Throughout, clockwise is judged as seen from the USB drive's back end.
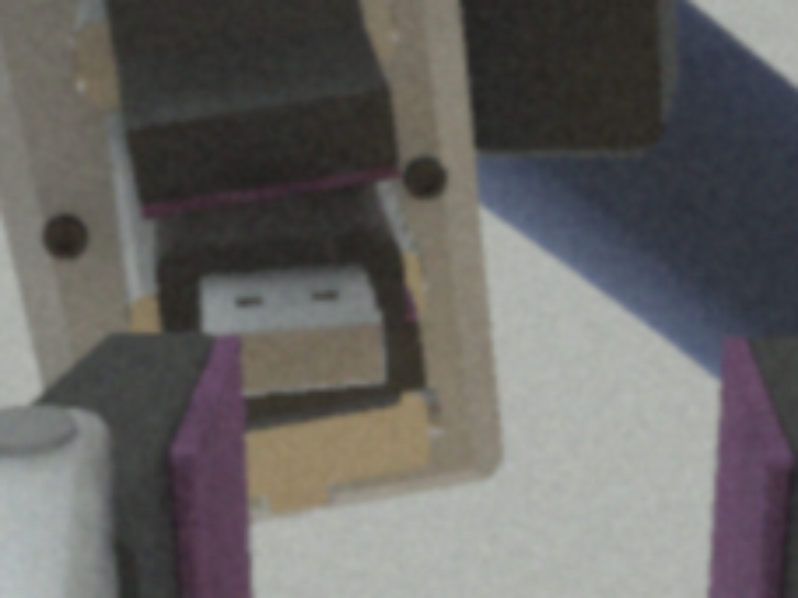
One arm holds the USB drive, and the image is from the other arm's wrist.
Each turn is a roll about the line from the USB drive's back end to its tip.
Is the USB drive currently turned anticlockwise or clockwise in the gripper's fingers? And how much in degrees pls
anticlockwise, 5°
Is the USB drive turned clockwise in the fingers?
no
